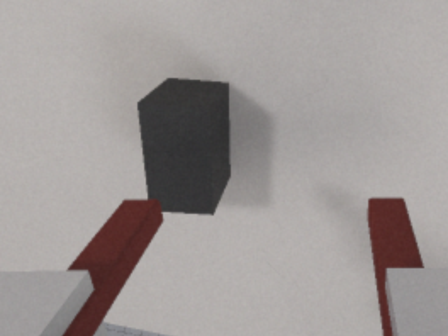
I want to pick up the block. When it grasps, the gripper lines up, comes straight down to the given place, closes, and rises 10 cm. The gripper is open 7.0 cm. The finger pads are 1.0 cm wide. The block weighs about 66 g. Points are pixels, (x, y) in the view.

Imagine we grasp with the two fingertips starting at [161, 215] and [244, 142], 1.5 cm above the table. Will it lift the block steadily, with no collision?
No
